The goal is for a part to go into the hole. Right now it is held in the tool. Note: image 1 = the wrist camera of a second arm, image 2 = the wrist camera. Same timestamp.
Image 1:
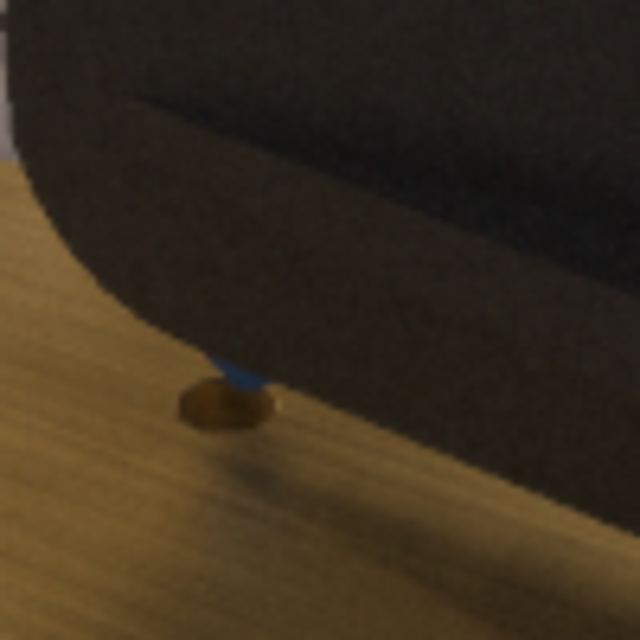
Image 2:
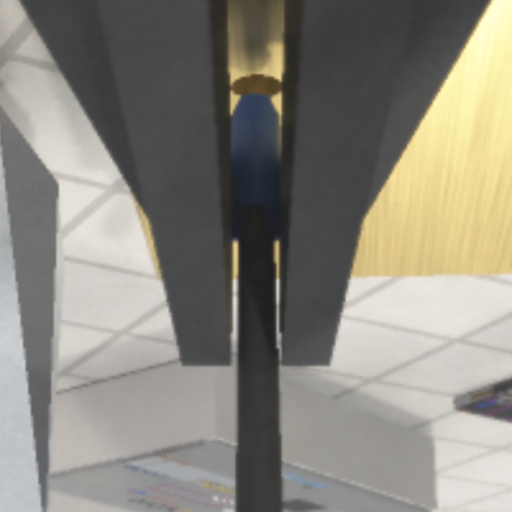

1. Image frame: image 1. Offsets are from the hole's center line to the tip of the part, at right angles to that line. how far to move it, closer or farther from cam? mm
farther, 1.2 mm
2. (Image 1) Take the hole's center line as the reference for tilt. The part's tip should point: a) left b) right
a
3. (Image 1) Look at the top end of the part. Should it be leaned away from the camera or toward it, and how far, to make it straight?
Toward the camera, 8 degrees
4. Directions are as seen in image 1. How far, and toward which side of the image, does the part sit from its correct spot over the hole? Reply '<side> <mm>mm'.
right 1.8mm
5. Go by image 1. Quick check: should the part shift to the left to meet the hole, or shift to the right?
It should shift to the left.
